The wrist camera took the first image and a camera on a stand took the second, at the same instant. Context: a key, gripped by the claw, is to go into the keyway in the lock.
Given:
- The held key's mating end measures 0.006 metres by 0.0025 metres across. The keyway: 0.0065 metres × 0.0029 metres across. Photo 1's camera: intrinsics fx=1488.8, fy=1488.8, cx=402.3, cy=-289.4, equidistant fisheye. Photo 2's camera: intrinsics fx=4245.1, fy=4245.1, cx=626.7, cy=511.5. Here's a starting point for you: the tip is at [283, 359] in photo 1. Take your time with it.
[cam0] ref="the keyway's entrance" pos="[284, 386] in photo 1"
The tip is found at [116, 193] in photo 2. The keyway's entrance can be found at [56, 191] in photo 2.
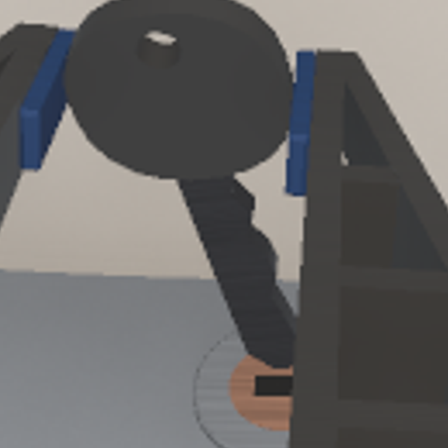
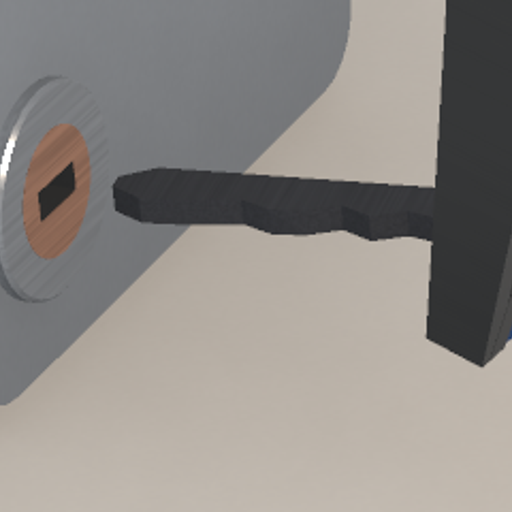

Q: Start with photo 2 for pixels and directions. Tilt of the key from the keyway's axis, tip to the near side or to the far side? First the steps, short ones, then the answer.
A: If it were straight, the key would be seen about 63° from end-on
It's seen about 71° from end-on
Its tail end leans 71 - 63 = 8° to the far side, so its tip points to the near side
Answer: Near side
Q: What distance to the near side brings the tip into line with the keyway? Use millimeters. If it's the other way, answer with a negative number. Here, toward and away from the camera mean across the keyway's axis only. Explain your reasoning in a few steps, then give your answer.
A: Photo 2: tip at [116, 193], keyway at [56, 191]
Photo 1: tip at [283, 359], keyway at [284, 386]
Let g be the gap along the axis, d the offset away from photo 2's camera, and s the offset downward in photo 2
s ≈ -0.7 mm
In photo 2 it looks 5.1 mm out along the axis: 0.88 g + 0.47 d = 5.1
In photo 1 it looks 0.2 mm across the axis (right is positive): -0.77 d + 0.64 s = 0.2
Solving: g = 6.2 mm, d = -0.8 mm
Answer: -0.8
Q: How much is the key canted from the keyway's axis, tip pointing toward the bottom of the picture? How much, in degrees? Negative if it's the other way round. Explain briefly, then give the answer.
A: Tip at [116, 193]
20 mm back along its center line: [338, 209]
If it were straight, that would be at [323, 228]
The difference has a component of 20.5 px toward the top of the picture
At about 11.67 px/mm, that's 20.5 / 11.67 = 1.8 mm
Its tail end leans asin(1.8 / 20) = 5° that way, so its tip points toward the bottom of the picture
Answer: +5
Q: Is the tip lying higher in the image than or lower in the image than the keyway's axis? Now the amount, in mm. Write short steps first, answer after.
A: Tip at [116, 193], keyway at [56, 191]
Gap along the axis ≈ 6.3 mm
Pushed straight in, it lands at [53, 183]
Its miss has a component of 7.6 px toward the top of the picture
Scale that way ≈ 11.42 px/mm
Offset = 7.6 / 11.42 = 0.7 mm
Answer: 0.7 mm higher
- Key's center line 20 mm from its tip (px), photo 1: [234, 234]
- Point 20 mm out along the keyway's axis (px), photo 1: [271, 268]
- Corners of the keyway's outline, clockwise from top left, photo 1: [255, 375], [315, 376], [314, 397], [253, 396]
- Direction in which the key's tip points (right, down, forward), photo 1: [0.18, 0.87, 0.46]
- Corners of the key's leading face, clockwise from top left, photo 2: [118, 176], [121, 201], [115, 210], [112, 185]
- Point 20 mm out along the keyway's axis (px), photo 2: [261, 225]
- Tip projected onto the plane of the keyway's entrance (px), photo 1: [287, 393]
